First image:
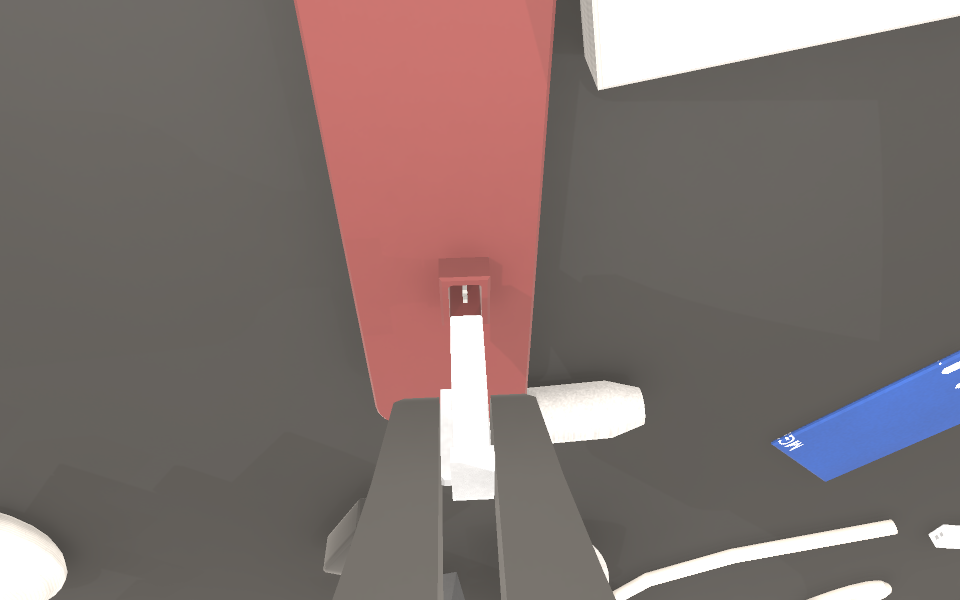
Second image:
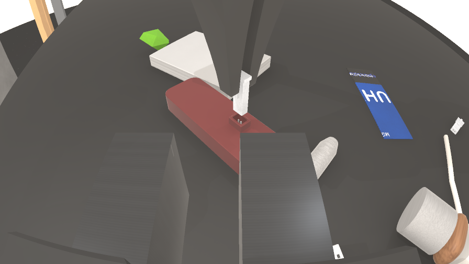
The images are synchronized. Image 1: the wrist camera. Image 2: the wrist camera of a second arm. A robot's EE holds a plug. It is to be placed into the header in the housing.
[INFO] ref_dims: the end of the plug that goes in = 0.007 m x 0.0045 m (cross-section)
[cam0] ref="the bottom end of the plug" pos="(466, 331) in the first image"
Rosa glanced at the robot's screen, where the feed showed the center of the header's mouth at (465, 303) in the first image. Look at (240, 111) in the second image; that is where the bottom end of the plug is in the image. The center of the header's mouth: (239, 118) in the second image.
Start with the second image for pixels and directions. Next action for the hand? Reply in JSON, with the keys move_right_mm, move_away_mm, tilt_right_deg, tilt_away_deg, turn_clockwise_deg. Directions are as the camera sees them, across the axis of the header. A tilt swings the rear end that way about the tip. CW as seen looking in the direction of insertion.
{"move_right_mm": 0.0, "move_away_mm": 0.0, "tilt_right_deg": 0, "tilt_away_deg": 0, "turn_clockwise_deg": 0}

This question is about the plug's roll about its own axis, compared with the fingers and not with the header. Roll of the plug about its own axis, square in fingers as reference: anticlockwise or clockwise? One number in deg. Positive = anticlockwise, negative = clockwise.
0.0

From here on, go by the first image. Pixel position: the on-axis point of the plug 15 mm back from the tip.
(470, 417)

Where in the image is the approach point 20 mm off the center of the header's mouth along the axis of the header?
(470, 412)

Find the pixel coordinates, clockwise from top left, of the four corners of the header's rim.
(448, 285), (481, 284), (481, 320), (449, 321)

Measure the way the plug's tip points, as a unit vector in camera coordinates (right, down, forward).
[-0.05, -0.69, 0.72]

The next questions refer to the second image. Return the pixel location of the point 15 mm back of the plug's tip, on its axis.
(241, 89)

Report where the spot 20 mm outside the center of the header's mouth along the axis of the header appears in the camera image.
(241, 90)

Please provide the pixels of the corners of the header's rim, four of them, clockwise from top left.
(232, 117), (238, 113), (247, 120), (241, 124)

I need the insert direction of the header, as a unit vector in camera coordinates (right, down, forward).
[-0.02, 0.68, 0.74]

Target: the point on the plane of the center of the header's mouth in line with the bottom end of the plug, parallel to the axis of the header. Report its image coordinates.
(239, 118)

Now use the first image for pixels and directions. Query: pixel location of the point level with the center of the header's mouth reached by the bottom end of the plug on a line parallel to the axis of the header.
(465, 303)
